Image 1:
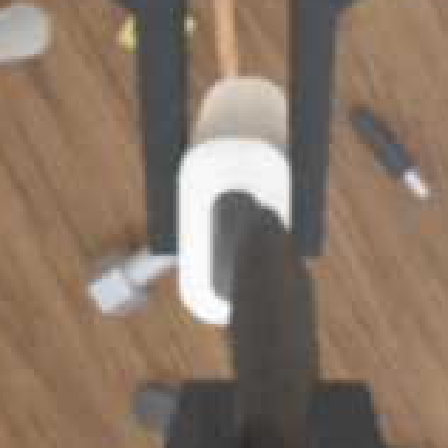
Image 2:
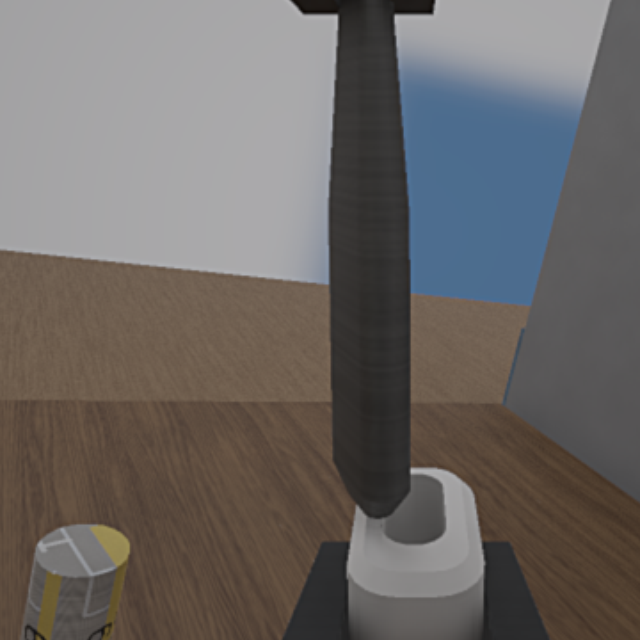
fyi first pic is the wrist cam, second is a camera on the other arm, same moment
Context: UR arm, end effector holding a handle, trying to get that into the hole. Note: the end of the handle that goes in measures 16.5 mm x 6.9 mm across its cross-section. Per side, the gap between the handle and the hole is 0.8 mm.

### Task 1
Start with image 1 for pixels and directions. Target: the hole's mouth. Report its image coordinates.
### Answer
[235, 246]
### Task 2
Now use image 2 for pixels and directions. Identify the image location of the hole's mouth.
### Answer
[414, 505]
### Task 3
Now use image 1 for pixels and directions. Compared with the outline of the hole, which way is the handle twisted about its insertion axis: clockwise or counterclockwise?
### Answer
It's twisted counterclockwise.
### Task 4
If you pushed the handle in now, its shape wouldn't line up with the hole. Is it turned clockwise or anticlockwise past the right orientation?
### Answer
It's turned anticlockwise past it.
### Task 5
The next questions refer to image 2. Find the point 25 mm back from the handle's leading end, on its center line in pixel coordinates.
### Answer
[368, 323]
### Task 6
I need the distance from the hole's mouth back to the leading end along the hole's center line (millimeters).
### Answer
1.0
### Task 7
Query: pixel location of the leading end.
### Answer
[370, 500]
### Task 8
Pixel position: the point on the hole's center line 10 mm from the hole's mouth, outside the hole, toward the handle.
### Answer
[414, 437]
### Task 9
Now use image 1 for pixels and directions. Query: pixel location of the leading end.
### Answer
[275, 247]
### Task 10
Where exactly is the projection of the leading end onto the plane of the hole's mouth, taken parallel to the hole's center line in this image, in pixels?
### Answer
[275, 245]
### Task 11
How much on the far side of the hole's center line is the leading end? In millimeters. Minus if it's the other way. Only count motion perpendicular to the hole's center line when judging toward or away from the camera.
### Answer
-0.6
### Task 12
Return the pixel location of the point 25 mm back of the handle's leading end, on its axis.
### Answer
[275, 309]
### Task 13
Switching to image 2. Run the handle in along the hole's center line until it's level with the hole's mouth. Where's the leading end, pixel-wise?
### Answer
[370, 507]
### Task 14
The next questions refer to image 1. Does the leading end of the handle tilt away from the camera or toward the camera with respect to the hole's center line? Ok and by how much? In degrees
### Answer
0.4° toward
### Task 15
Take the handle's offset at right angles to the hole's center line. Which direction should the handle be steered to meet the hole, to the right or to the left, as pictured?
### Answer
It should be steered to the left.
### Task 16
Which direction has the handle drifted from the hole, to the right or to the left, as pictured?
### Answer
It has drifted to the right.
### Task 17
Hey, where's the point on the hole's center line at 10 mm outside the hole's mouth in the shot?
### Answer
[233, 268]
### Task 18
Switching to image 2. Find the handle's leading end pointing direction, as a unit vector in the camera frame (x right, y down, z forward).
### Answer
[0.00, 0.99, 0.14]
